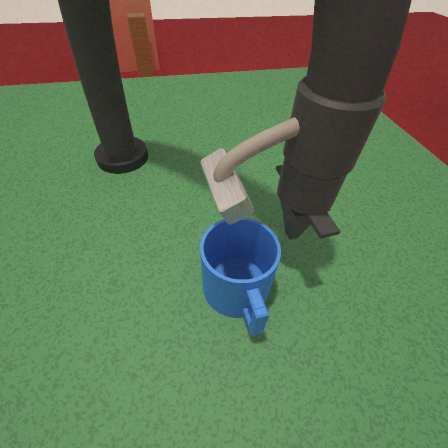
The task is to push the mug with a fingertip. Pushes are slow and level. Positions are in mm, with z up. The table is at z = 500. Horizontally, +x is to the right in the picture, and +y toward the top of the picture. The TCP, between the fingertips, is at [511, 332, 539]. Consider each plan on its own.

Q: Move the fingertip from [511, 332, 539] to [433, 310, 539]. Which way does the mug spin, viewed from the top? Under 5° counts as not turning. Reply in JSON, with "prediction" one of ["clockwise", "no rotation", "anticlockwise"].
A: {"prediction": "anticlockwise"}

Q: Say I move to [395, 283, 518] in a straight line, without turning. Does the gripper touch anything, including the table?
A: Yes

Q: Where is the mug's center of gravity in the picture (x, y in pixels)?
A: [239, 275]

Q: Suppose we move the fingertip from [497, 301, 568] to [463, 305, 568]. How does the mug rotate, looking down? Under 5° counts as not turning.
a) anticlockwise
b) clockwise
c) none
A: a

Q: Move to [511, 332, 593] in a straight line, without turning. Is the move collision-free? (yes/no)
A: yes

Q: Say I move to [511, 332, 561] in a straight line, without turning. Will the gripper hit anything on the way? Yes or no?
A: No

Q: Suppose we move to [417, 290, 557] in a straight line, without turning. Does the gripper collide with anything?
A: Yes

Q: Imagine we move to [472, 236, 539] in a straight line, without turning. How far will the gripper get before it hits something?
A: About 39 mm
